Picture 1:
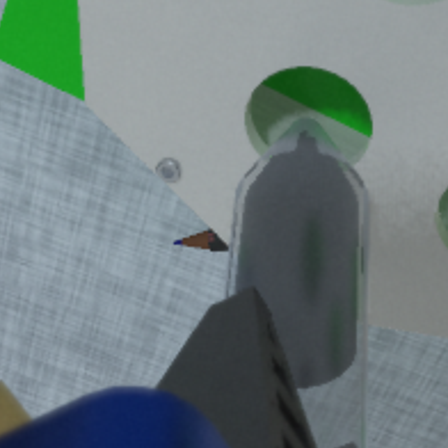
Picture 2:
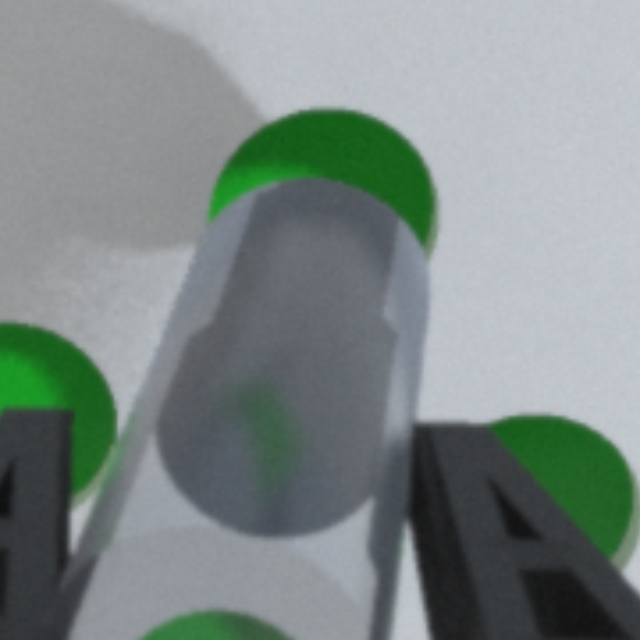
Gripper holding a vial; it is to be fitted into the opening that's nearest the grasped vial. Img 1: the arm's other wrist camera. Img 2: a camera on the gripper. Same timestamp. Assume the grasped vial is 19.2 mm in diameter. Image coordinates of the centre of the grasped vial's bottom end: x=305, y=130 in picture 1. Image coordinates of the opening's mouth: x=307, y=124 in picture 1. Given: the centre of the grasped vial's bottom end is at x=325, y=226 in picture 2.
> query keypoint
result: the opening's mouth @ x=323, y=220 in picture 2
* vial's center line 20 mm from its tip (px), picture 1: x=300, y=216
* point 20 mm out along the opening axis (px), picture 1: x=280, y=196
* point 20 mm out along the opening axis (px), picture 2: x=348, y=279
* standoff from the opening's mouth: 1.8 mm
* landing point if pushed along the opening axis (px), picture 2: x=323, y=221
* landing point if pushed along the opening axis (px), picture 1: x=307, y=124
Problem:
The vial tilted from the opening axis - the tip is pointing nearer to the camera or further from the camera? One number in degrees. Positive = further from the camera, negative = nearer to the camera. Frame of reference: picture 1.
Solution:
-3
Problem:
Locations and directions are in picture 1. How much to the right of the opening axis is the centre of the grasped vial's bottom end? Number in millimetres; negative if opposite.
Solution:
0.1
